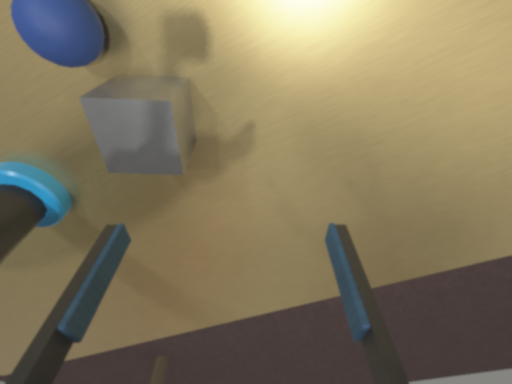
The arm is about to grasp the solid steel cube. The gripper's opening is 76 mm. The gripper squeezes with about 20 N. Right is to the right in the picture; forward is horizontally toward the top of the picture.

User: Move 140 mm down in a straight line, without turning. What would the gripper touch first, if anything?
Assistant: Nothing
